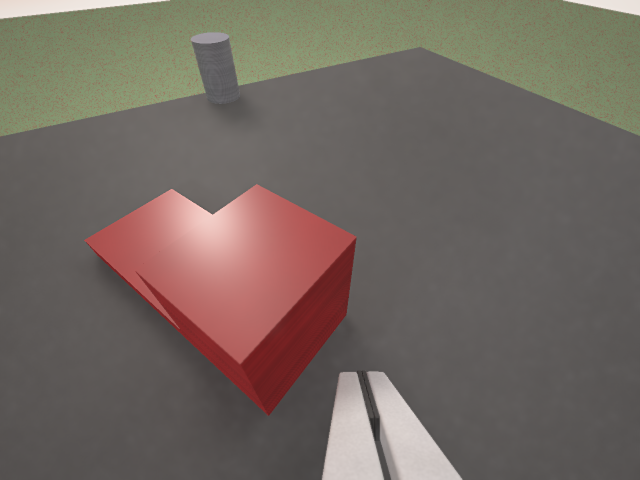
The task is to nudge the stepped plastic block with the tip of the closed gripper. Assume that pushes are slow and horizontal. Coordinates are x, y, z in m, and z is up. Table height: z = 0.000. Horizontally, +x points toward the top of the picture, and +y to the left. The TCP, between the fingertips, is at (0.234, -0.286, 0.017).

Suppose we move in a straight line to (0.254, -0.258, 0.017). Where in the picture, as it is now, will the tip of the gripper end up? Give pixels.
(292, 330)

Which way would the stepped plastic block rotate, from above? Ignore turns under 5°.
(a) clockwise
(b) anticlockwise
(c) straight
c
